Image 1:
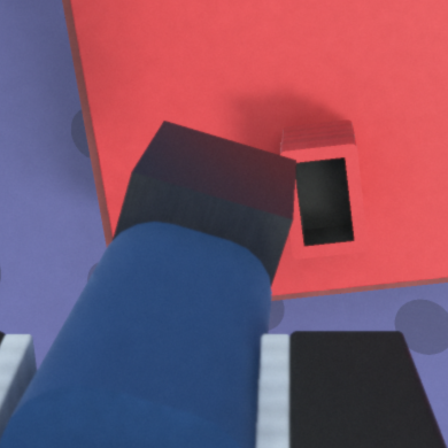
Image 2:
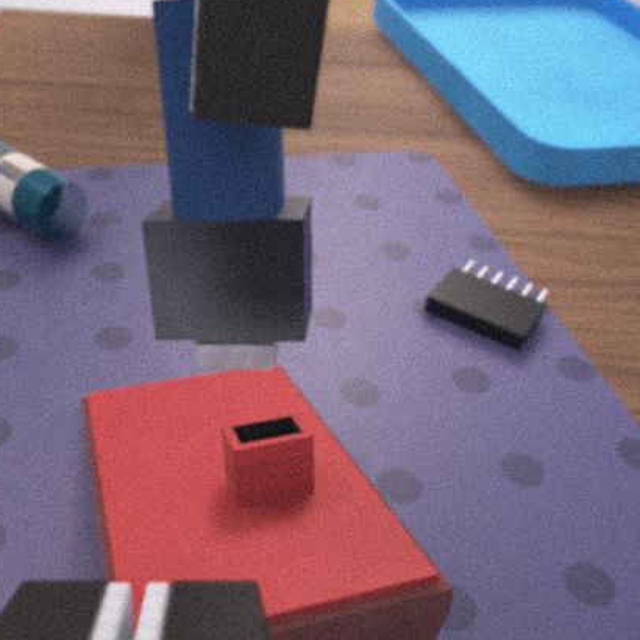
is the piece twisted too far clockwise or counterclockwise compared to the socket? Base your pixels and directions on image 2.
clockwise
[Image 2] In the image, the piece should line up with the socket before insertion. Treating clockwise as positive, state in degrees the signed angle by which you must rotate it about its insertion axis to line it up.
-24°
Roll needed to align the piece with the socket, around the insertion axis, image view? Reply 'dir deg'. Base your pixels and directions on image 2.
ccw 24
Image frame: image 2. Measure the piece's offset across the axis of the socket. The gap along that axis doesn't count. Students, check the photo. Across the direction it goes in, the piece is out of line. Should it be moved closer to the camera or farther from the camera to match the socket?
Farther
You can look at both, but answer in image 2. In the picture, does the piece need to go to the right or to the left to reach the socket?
It needs to go to the right.
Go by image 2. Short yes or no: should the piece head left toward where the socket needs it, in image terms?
No
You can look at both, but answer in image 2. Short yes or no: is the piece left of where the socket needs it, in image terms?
Yes
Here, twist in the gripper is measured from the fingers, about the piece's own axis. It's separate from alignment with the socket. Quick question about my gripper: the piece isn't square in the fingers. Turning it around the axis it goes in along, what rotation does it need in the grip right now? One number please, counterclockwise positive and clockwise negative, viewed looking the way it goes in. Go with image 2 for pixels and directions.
17°
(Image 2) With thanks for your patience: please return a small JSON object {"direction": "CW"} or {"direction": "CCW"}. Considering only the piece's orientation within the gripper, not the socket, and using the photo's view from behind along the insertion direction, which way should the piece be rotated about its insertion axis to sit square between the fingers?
{"direction": "CCW"}
